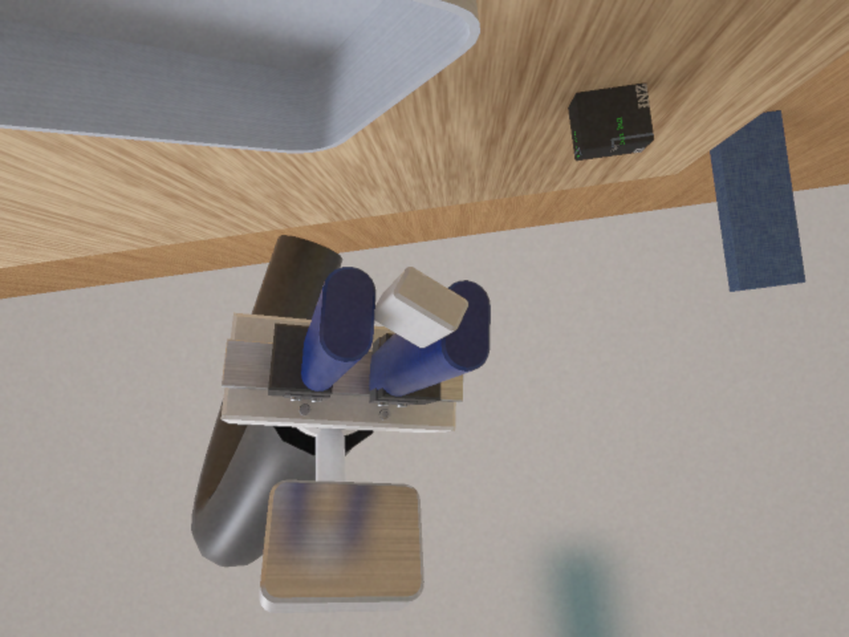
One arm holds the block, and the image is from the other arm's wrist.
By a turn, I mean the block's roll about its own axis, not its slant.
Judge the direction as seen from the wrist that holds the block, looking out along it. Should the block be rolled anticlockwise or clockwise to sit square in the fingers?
Clockwise

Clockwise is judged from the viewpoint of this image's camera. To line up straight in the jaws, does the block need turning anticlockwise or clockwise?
Anticlockwise

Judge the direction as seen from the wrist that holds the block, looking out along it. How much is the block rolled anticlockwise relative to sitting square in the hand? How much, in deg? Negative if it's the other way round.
25
